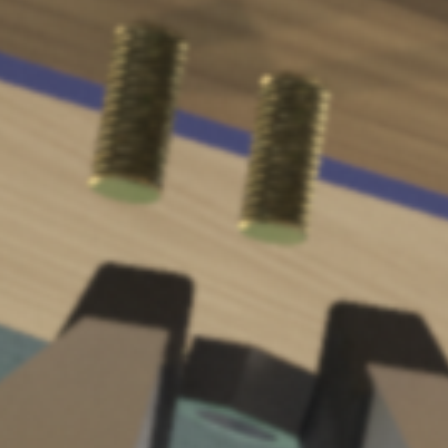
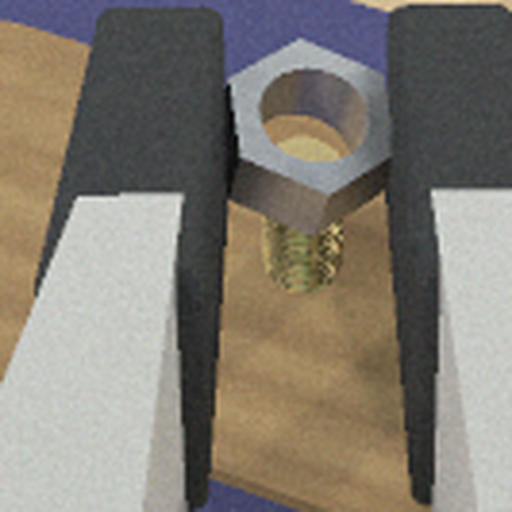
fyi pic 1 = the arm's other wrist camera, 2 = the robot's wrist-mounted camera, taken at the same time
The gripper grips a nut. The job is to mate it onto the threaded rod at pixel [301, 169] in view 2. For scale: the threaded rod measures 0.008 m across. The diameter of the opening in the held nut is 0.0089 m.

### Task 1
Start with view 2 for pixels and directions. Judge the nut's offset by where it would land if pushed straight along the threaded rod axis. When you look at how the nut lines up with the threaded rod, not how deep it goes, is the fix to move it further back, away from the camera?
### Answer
Yes
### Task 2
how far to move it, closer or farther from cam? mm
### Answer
farther, 9.0 mm
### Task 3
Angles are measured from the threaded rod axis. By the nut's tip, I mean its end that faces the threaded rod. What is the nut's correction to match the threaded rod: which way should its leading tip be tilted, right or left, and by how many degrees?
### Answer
Right, 10.6 degrees
